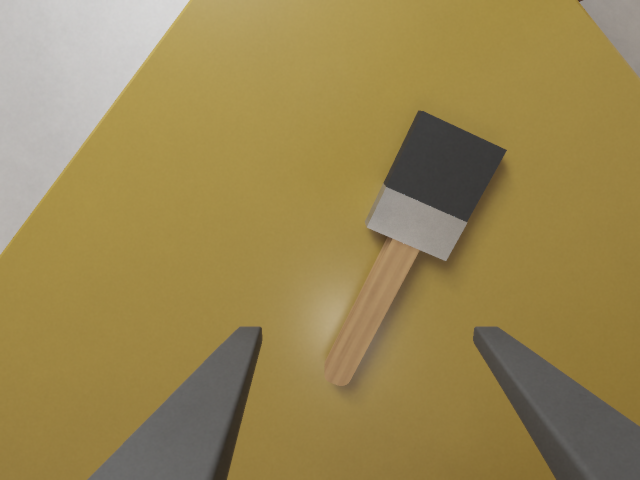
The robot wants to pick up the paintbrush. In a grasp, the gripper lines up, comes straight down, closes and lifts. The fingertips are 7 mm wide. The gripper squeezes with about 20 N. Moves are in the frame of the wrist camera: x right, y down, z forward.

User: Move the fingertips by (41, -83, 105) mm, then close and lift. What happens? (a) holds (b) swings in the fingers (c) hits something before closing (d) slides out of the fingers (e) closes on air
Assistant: c

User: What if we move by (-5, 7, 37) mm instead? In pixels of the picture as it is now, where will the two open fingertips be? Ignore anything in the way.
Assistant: (262, 330) and (427, 330)

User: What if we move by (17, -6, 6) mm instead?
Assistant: (316, 310) and (519, 310)

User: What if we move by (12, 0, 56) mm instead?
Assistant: (305, 305) and (453, 305)

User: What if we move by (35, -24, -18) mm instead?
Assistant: (382, 259) and (628, 259)
